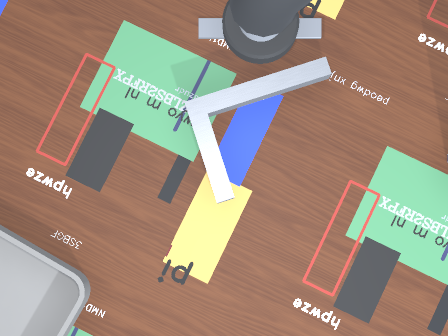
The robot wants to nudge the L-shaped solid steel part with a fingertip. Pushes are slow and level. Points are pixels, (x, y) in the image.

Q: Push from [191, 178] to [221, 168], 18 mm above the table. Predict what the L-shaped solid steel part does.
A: It slides, and turns counterclockwise by about 10° (seen from above).
